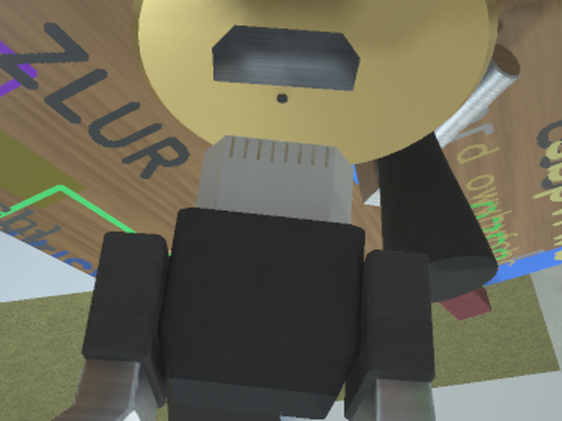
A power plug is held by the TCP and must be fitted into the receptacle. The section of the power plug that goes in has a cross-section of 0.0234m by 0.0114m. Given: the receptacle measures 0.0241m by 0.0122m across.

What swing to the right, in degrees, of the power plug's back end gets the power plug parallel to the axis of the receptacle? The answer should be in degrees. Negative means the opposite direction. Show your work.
Tip at [278, 163]
30 mm back along its center line: [258, 341]
If it were straight, that would be at [267, 342]
The difference has a component of 9.0 px to the left
At about 7.12 px/mm, that's 9.0 / 7.12 = 1.3 mm
Its back end leans asin(1.3 / 30) = 2° that way, so its tip points to the right
Answer: +2
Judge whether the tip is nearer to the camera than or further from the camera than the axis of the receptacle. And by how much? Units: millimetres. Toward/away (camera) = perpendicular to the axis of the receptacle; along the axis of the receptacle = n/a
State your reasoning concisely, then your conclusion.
Tip at [278, 163], receptacle at [285, 59]
Gap along the axis ≈ 18.6 mm
Pushed straight in, it lands at [284, 69]
Its miss has a component of 10.8 px further from the camera
Scale that way ≈ 4.59 px/mm
Offset = 10.8 / 4.59 = 2.4 mm
Answer: further, 2.4 mm
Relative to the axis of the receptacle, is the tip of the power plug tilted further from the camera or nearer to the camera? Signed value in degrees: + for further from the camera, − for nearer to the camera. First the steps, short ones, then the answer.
If it were straight, the power plug would be seen about 54° from end-on
It's seen about 54° from end-on
Its back end leans 54 - 54 = 0°
Answer: 0
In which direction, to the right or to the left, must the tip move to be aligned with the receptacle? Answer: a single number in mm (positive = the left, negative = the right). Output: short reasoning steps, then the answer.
Tip at [278, 163], receptacle at [285, 59]
Gap along the axis ≈ 18.6 mm
Pushed straight in, it lands at [284, 69]
Its miss has a component of 0.3 px to the left
Scale that way ≈ 6.04 px/mm
Offset = 0.3 / 6.04 = 0.0 mm
Answer: 0.0
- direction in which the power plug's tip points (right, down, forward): [0.10, -0.93, 0.34]
